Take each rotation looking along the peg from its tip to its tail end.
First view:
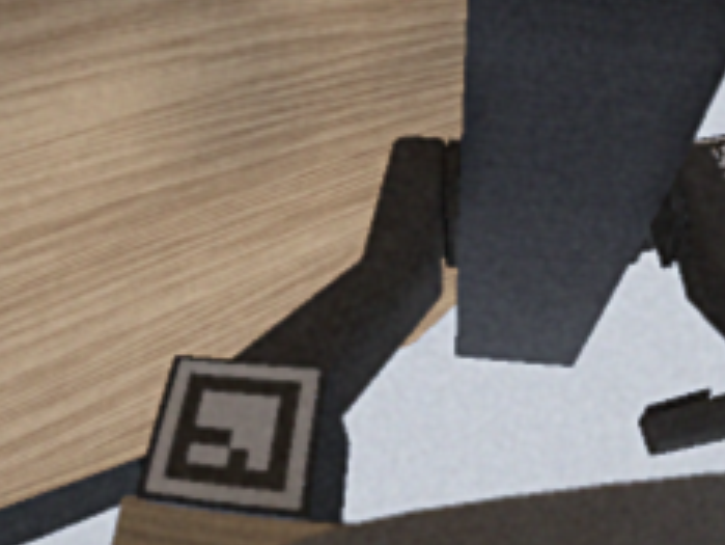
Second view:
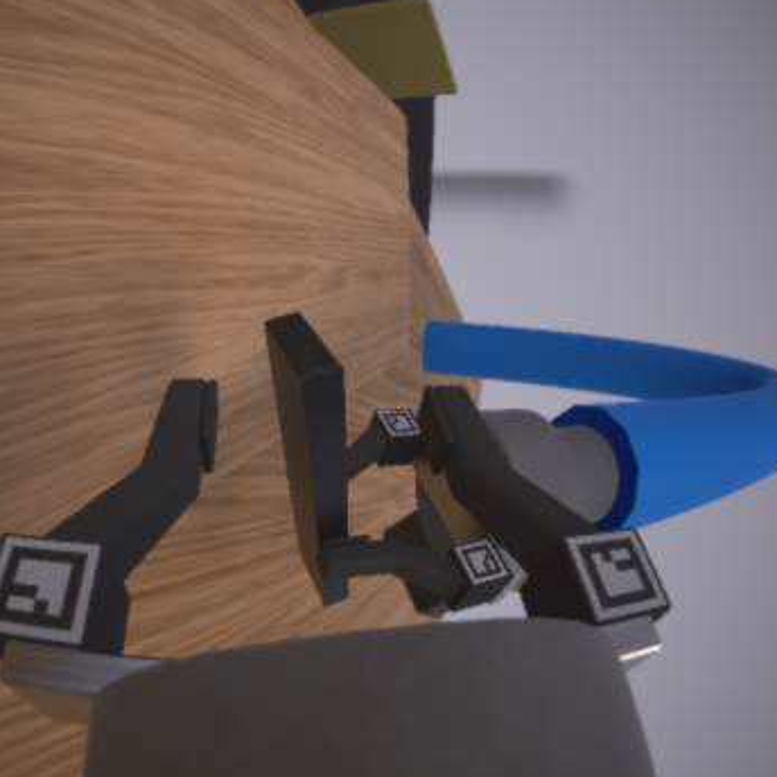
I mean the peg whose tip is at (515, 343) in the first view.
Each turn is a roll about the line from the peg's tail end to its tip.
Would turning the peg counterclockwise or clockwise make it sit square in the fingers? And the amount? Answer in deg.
5° clockwise
